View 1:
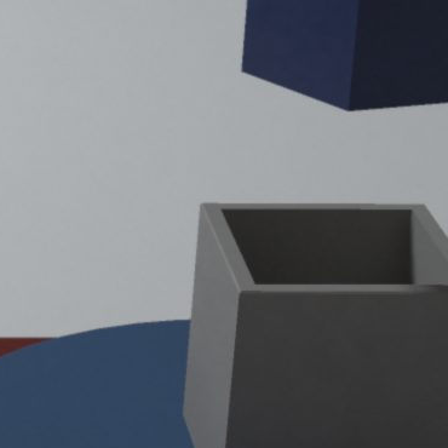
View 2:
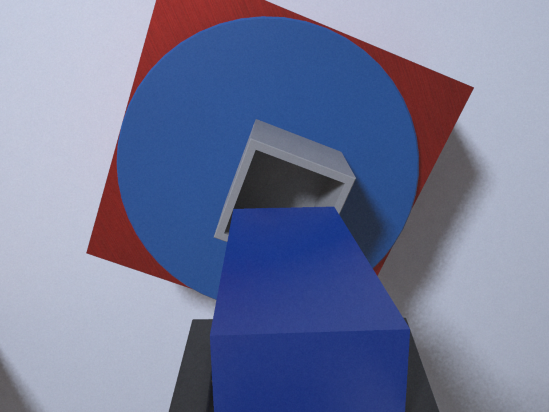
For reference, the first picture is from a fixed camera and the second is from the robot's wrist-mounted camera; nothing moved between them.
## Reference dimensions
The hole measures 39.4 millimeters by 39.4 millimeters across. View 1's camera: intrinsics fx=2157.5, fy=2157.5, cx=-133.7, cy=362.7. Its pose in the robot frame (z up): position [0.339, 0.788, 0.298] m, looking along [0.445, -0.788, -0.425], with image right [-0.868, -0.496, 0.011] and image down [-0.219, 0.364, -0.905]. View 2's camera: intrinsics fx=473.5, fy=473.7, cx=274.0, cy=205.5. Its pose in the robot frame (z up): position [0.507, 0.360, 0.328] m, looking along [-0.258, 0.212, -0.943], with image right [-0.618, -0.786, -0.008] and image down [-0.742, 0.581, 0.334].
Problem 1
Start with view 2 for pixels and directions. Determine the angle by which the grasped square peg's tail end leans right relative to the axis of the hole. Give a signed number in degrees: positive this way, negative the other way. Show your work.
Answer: Tip at (284, 255)
50 mm back along its center line: (295, 324)
If it were straight, that would be at (286, 338)
The difference has a component of 8.9 px right
At about 3.89 px/mm, that's 8.9 / 3.89 = 2.3 mm
Its tail end leans asin(2.3 / 50) = 3° that way, so its tip points left
=> +3
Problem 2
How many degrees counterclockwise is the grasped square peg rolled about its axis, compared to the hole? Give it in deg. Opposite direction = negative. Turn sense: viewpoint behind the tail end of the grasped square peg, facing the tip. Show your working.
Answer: Across its tip, its midline runs from (235, 256) to (333, 253)
Matched to the hole, that would run from (238, 239) to (329, 271)
So it's rolled about 22° counterclockwise
=> +22
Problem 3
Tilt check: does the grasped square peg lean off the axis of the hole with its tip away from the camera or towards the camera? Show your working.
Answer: If it were straight, the grasped square peg would be seen about 25° from end-on
It's seen about 21° from end-on
Its tail end leans 25 - 21 = 4° towards the camera, so its tip points away from the camera
=> away
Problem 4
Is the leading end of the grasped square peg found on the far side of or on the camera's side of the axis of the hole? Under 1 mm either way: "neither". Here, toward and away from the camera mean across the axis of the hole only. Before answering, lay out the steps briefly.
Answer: View 2: tip at (284, 255), hole at (283, 208)
View 1: tip at (372, 84), hole at (336, 245)
Let g be the gap along the axis, d the offset away from view 2's camera, and s the offset to the right in view 2
s ≈ 0.0 mm
In view 2 it looks 16.6 mm out along the axis: 0.34 g + 0.94 d = 16.6
In view 1 it looks 30.5 mm out along the axis: 0.93 g - 0.29 d + 0.22 s = 30.5
Solving: g = 34.4 mm, d = 5.2 mm
=> far side
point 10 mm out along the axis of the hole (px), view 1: (342, 197)
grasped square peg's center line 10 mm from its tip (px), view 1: (377, 31)
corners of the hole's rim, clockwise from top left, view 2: (255, 149), (344, 183), (308, 263), (223, 233)
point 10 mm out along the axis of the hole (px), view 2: (283, 217)
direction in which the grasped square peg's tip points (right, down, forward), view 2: [-0.04, -0.25, 0.97]
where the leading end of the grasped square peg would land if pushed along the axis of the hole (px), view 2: (283, 220)
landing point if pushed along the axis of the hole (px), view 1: (352, 254)
